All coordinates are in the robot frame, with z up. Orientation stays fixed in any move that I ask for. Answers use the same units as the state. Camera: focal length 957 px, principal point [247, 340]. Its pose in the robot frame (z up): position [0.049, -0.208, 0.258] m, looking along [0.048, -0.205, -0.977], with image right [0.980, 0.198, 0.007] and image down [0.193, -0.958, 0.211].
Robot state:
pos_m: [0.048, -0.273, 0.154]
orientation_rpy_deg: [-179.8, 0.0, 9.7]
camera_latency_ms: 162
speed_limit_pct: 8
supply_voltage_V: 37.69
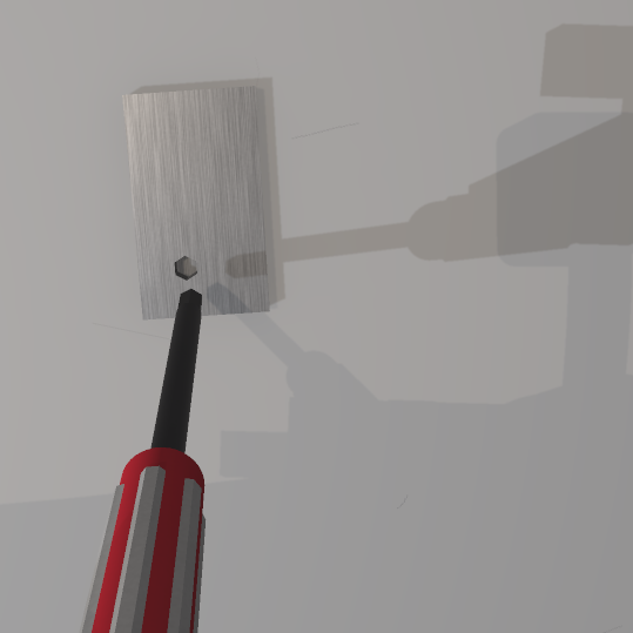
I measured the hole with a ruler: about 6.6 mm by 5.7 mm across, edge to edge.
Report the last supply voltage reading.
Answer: 37.69 V
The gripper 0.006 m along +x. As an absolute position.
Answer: [0.054, -0.273, 0.154]
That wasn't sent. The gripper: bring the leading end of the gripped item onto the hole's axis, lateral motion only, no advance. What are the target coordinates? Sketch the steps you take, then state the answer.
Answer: Now at [0.048, -0.273, 0.154]
Move by [-0.003, 0.004, 0.000]
x: 0.048 - 0.003 = 0.045
y: -0.273 + 0.004 = -0.269
z: 0.154 + 0.000 = 0.154
=> [0.045, -0.269, 0.154]
